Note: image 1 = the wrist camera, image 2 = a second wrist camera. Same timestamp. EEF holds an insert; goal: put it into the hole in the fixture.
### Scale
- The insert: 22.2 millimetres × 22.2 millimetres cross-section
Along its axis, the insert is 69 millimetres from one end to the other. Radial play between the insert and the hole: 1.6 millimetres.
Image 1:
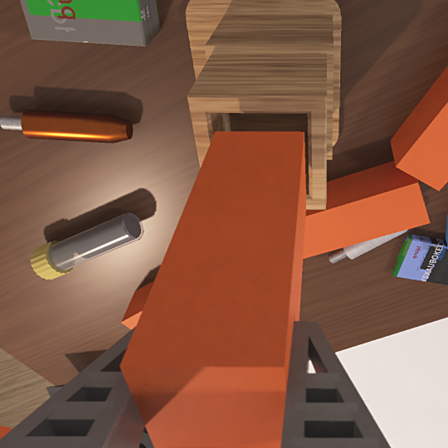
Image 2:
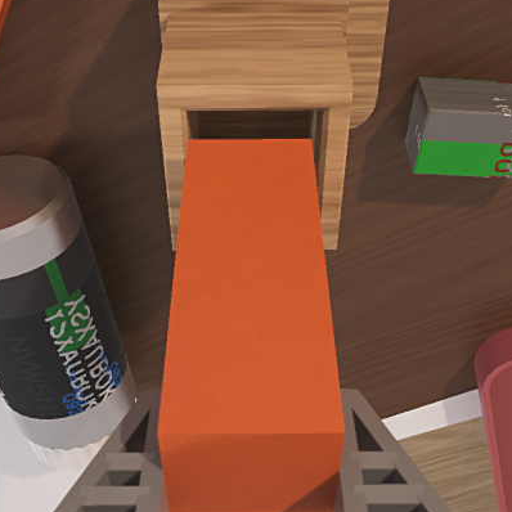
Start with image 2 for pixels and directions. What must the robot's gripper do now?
It's lined up and straight, so guide it straight in.
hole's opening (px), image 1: (262, 157)
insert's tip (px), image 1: (263, 169)
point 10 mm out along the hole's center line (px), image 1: (257, 177)
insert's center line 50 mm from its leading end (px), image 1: (233, 313)
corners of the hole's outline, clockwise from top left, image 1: (209, 114), (307, 114), (309, 196), (222, 195)
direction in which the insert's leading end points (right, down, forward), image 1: [0.00, -0.61, 0.79]
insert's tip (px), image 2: (249, 194)
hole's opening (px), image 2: (254, 176)
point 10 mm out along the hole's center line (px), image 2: (255, 204)
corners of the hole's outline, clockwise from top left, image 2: (185, 113), (323, 112), (315, 231), (194, 231)
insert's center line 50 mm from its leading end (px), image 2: (250, 382)
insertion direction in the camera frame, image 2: [-0.01, -0.76, 0.65]
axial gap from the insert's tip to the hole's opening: 6.5 mm
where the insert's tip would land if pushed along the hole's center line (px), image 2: (249, 176)
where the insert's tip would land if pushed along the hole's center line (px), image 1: (265, 157)
